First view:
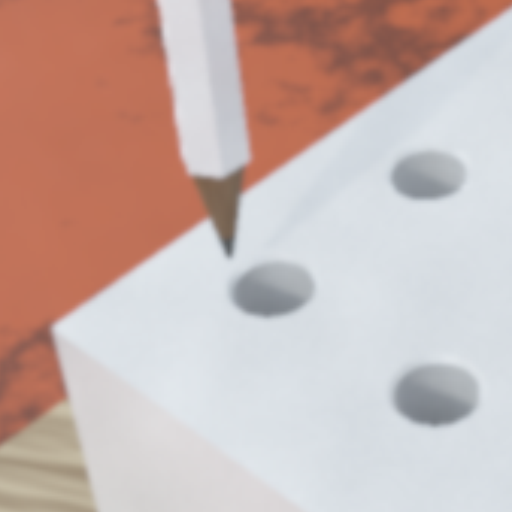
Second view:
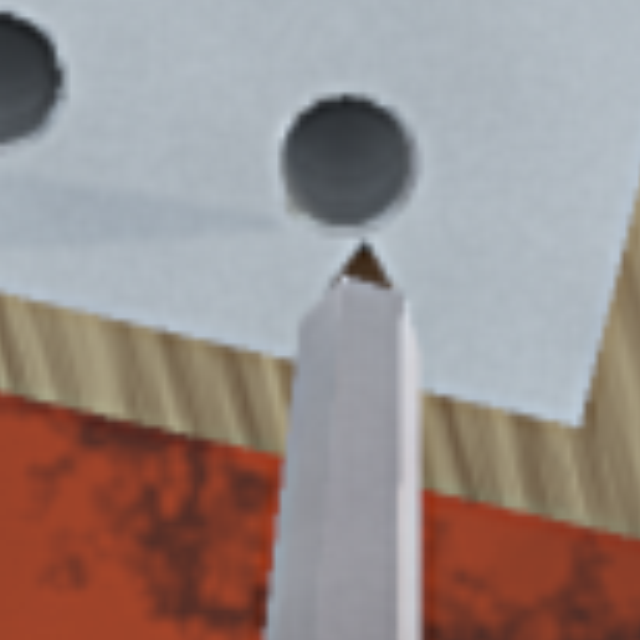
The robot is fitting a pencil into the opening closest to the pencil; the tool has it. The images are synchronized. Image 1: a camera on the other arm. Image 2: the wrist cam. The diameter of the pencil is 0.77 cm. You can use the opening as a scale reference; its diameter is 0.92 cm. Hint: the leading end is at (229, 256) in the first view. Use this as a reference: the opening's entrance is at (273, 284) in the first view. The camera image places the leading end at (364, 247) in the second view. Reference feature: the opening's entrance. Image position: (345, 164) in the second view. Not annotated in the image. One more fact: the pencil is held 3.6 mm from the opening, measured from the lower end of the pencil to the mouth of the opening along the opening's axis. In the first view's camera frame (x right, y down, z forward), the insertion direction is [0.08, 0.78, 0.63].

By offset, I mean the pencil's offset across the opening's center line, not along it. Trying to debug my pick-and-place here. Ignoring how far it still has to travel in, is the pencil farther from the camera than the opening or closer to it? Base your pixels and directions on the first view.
Farther
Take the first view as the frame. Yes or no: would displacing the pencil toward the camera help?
Yes
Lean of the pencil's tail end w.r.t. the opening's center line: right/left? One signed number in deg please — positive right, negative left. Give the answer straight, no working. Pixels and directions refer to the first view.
1
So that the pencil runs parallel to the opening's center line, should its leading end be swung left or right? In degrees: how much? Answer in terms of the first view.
Right, 1°
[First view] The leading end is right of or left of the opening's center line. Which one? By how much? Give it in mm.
Left, 4.2 mm
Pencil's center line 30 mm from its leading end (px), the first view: (198, 33)
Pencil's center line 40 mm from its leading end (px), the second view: (347, 546)
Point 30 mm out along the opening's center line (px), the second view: (348, 351)
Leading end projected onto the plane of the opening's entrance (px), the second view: (363, 227)
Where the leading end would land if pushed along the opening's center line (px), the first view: (234, 280)
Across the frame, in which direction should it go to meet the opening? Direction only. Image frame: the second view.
left
